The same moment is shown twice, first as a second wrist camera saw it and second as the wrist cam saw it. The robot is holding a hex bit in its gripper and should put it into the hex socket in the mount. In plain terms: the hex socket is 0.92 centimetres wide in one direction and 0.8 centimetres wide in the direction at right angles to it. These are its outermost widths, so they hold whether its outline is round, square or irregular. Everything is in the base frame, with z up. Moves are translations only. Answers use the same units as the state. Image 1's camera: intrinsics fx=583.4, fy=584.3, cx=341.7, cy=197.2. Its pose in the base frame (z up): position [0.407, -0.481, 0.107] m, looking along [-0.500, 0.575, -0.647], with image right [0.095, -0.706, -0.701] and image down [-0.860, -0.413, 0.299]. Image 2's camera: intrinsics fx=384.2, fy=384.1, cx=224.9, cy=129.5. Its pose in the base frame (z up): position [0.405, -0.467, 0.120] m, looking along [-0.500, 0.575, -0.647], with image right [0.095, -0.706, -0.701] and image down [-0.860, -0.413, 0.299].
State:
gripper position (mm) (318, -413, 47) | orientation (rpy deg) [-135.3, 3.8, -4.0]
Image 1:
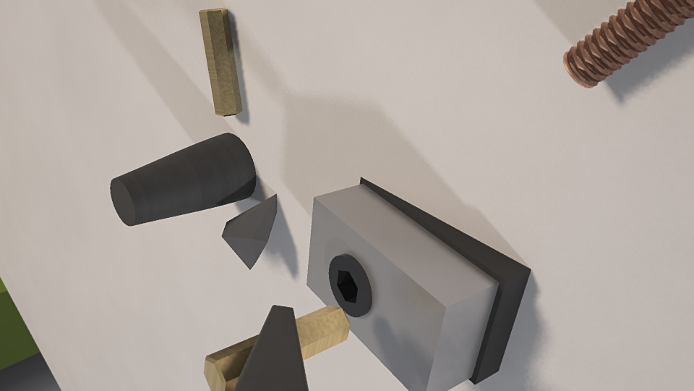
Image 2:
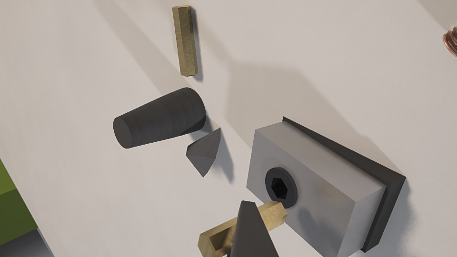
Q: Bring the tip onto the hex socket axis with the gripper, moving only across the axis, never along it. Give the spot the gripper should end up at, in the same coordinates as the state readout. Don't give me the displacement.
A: (318, -404, 45)
